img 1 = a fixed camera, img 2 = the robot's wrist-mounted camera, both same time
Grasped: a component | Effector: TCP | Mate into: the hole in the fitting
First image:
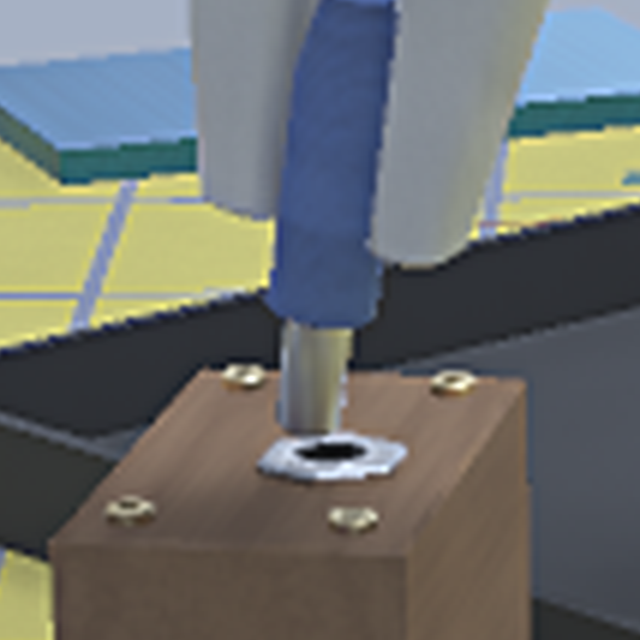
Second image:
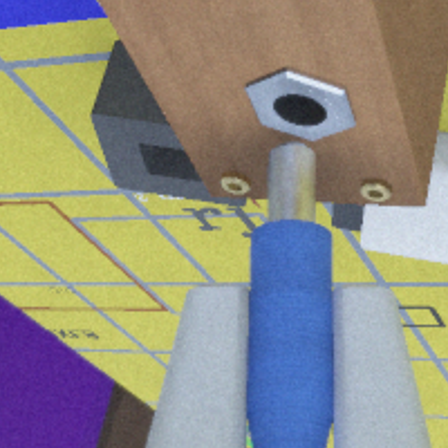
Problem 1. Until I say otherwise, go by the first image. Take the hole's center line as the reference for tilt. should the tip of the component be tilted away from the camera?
no
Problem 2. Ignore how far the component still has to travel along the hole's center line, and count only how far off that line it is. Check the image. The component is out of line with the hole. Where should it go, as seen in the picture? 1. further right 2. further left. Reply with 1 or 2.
1
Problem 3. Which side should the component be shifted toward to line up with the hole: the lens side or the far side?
the far side
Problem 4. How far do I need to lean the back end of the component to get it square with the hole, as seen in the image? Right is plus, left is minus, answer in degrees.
-8°
